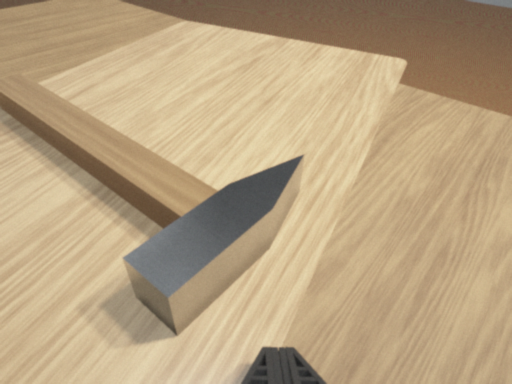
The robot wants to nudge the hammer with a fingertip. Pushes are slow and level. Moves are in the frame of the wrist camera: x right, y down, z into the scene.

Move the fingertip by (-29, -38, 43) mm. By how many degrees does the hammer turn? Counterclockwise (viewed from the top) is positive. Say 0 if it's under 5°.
0
